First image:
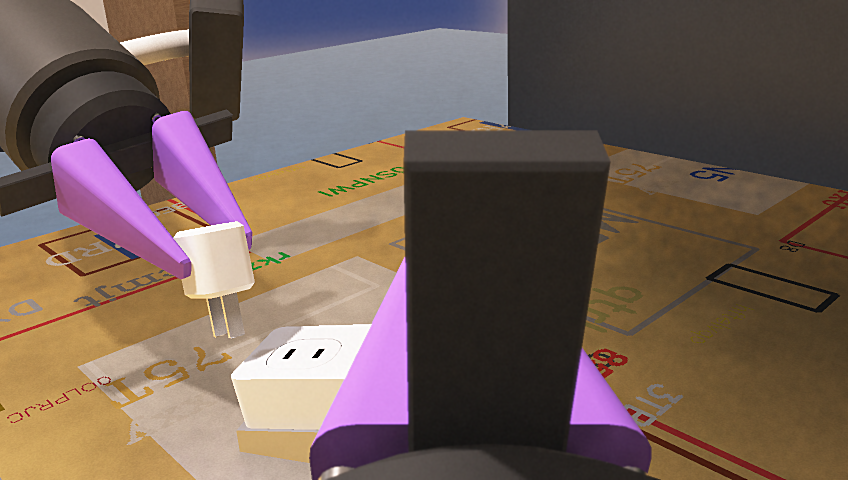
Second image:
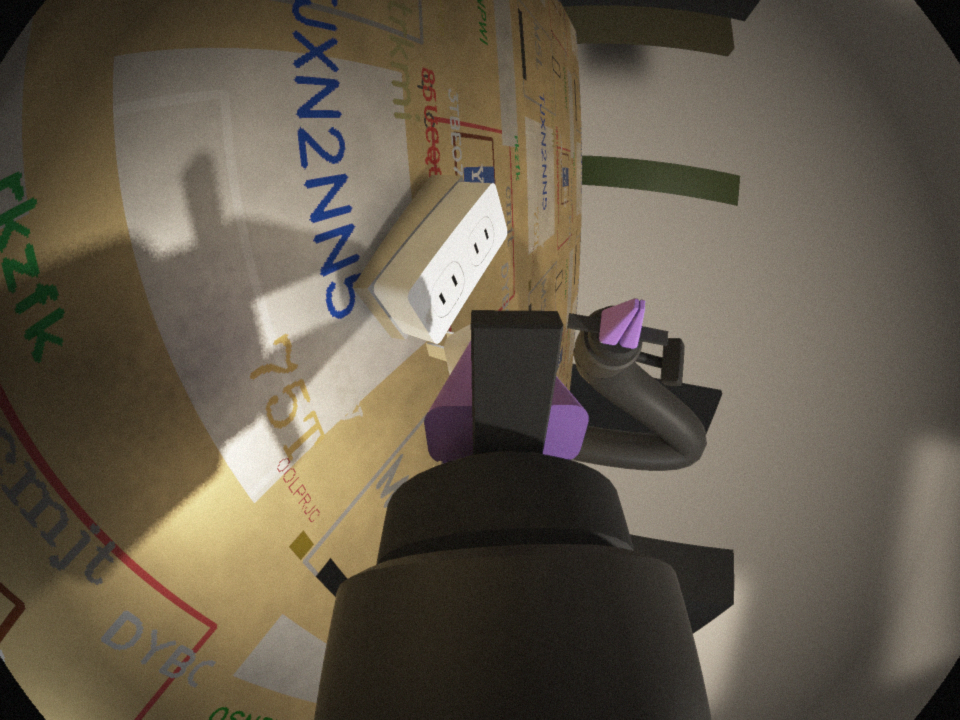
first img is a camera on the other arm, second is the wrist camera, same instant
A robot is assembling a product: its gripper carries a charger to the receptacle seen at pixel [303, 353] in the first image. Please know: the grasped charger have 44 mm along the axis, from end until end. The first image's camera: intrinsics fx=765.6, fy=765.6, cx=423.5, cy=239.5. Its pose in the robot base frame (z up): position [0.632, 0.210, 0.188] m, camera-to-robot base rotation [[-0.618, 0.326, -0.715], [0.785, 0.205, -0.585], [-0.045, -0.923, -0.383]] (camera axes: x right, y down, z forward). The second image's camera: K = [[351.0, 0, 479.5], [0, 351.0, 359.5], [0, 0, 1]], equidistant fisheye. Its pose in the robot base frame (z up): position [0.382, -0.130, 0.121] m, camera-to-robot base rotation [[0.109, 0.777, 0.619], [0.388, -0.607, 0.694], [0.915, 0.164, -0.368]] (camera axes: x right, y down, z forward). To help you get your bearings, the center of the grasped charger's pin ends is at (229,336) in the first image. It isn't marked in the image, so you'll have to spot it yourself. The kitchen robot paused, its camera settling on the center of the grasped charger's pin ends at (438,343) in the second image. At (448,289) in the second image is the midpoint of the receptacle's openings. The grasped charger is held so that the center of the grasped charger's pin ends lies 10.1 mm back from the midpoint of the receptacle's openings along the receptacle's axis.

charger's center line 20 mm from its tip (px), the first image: (219,286)
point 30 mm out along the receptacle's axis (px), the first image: (285,283)
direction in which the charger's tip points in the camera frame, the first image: [0.18, 0.98, 0.08]
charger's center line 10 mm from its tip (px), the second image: (452,347)
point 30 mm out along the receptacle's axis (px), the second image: (500,301)
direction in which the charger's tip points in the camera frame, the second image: [-0.73, -0.21, 0.65]
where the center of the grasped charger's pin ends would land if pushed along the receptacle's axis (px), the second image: (421,337)
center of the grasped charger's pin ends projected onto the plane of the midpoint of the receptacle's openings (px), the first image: (236,358)
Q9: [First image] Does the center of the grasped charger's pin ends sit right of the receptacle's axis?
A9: no
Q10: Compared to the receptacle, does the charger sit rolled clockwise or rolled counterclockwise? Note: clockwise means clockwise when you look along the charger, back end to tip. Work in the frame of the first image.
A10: clockwise
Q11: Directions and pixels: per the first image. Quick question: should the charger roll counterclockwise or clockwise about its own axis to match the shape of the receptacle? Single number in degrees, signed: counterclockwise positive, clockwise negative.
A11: 29
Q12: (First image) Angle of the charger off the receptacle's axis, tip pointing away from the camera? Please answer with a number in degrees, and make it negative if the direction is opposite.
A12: -15
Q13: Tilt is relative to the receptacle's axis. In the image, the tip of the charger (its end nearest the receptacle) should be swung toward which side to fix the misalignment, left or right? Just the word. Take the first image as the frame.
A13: right
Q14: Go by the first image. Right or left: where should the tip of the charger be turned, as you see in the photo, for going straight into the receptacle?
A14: right
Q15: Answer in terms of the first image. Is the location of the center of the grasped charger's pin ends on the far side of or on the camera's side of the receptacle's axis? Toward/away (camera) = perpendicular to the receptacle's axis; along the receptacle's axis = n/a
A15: far side
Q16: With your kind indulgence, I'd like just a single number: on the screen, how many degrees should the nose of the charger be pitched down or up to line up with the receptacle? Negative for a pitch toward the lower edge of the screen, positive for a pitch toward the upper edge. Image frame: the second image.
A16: +3°
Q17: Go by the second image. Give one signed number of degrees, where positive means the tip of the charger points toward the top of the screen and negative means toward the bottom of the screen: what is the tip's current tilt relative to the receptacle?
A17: -3
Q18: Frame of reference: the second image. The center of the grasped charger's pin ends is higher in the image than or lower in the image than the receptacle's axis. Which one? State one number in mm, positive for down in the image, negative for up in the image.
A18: 26.7
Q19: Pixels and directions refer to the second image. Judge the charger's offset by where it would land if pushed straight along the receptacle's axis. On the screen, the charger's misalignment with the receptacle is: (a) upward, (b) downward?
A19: (b) downward
